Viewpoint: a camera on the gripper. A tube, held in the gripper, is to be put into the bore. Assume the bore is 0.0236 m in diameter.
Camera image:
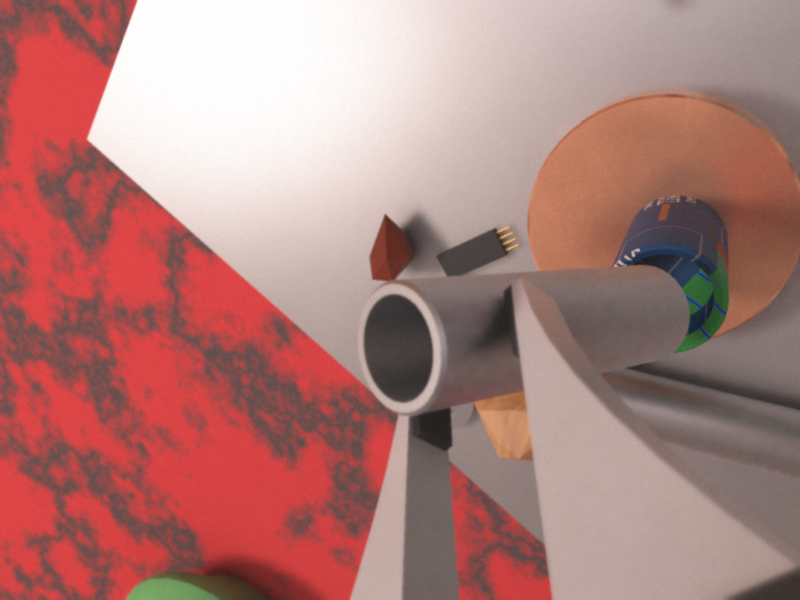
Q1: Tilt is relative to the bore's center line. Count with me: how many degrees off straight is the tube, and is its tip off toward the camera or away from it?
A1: 10 degrees, away from the camera.
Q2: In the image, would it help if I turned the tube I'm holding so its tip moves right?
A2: No
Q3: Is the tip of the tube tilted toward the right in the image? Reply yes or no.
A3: yes
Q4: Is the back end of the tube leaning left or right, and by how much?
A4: Left, 28°
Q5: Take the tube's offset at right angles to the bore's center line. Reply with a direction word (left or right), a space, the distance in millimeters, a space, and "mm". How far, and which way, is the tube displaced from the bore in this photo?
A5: left 4 mm
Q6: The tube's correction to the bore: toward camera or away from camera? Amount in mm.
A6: Away from camera, 2 mm.
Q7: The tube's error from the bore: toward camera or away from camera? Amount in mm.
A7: Toward camera, 2 mm.
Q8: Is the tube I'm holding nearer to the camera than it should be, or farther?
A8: It's nearer than it should be.
